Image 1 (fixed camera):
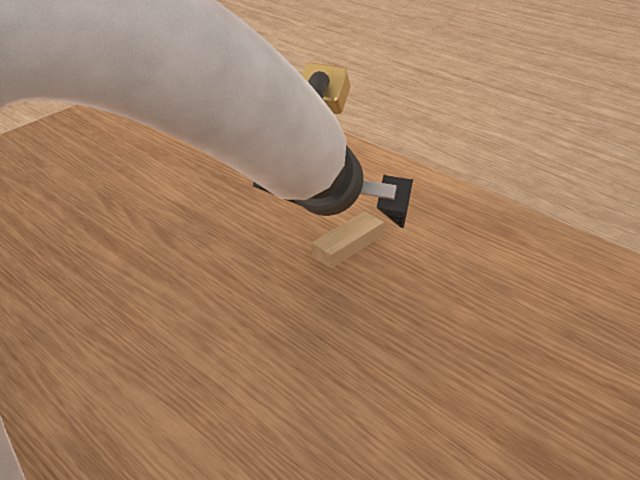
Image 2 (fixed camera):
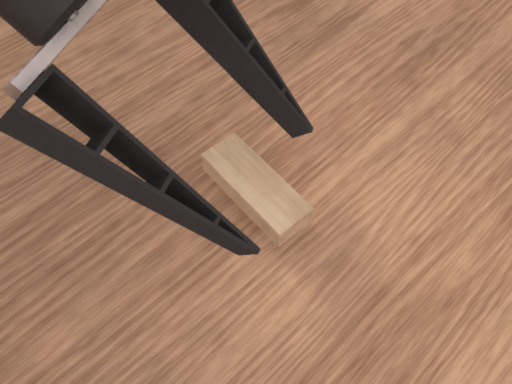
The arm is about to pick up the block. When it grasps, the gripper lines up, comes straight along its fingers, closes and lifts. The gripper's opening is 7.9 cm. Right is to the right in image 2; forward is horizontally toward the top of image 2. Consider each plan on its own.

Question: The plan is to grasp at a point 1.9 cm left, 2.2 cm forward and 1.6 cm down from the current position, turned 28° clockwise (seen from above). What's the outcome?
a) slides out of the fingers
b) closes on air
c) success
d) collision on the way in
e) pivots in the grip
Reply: c

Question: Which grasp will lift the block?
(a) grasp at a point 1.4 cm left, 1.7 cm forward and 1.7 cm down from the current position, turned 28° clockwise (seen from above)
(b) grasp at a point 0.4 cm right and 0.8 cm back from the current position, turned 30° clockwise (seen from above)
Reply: (a)

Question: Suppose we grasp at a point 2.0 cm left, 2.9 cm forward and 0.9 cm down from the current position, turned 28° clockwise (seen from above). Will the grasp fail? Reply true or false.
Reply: false

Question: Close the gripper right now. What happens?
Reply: The fingers miss it, and close on air.

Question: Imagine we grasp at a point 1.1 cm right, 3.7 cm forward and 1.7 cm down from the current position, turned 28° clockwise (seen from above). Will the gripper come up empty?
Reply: Yes.

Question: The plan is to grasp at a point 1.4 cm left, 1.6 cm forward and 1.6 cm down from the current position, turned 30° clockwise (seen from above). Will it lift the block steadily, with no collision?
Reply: Yes
